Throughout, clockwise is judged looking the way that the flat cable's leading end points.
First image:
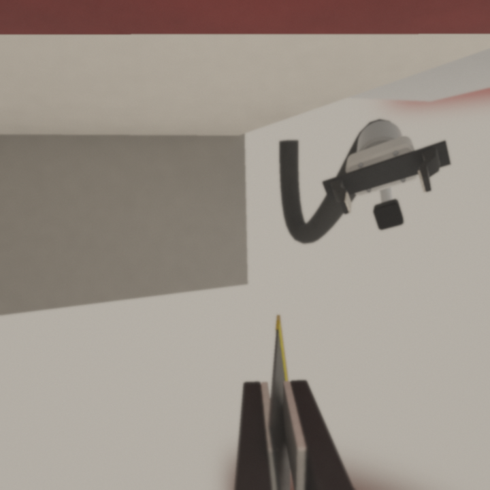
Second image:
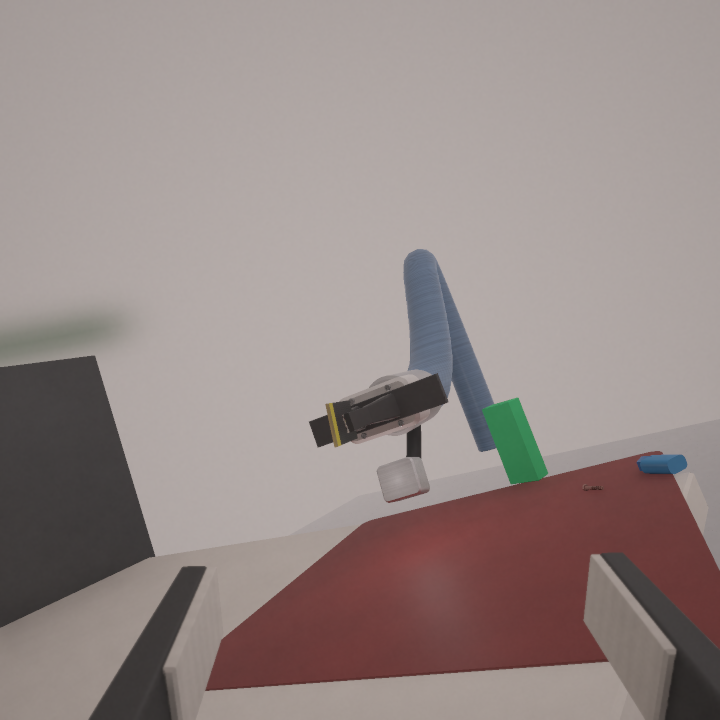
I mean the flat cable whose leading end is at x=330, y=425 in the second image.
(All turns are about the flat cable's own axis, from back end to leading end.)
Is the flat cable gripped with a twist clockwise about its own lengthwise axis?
no
